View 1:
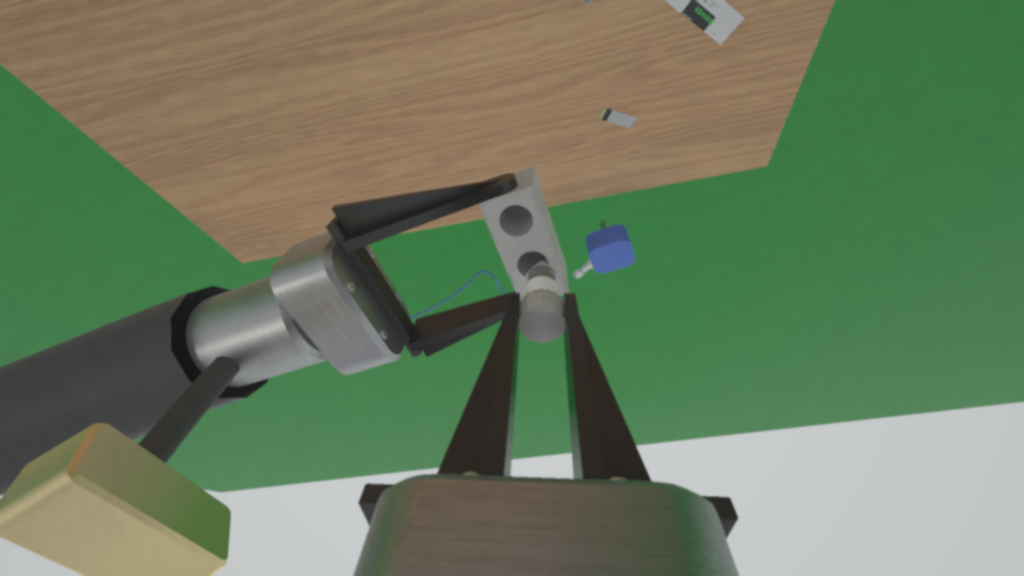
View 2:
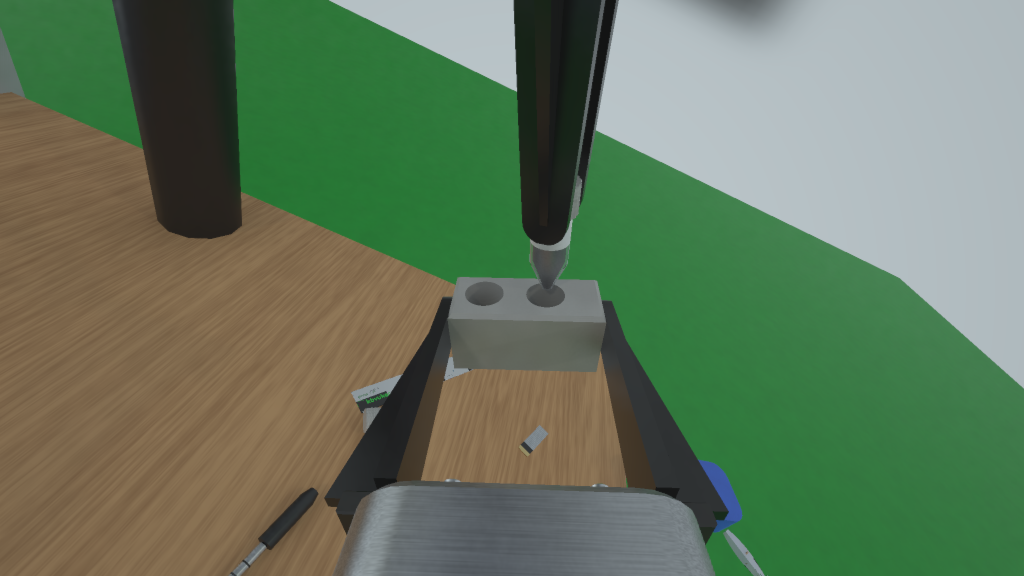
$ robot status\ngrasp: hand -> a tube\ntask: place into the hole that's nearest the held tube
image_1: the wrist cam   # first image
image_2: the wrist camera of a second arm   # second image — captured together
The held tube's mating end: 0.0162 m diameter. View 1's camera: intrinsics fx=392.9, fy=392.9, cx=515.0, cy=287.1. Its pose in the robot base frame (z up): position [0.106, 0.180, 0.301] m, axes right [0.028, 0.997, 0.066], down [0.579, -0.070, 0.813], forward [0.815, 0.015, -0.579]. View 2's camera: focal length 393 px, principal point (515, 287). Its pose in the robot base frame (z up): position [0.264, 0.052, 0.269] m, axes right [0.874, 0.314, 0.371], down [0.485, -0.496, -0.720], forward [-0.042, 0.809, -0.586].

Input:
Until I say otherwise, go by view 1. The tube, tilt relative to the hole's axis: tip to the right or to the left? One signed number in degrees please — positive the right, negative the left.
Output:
0

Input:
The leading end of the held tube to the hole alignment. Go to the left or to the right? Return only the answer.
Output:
left

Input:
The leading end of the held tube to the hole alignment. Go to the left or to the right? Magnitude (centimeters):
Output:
left, 0.46 cm

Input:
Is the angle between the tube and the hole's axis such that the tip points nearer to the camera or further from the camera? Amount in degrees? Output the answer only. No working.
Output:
0°

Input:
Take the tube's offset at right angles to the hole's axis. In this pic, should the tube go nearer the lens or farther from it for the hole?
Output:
Farther

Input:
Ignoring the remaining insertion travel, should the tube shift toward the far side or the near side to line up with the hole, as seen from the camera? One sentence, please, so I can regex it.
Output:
It should shift toward the far side.
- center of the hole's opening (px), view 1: (532, 265)
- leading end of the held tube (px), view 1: (541, 264)
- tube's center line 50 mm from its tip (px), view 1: (541, 324)
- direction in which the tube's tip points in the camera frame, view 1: [0.05, -0.56, 0.83]
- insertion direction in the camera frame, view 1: [0.05, -0.56, 0.83]
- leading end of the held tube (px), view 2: (546, 288)
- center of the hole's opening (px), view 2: (545, 294)
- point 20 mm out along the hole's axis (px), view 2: (548, 256)
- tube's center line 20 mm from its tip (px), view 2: (549, 250)
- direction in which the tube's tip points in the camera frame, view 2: [-0.01, 0.79, 0.61]
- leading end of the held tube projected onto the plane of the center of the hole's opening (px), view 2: (546, 288)
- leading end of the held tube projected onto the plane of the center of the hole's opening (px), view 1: (541, 263)
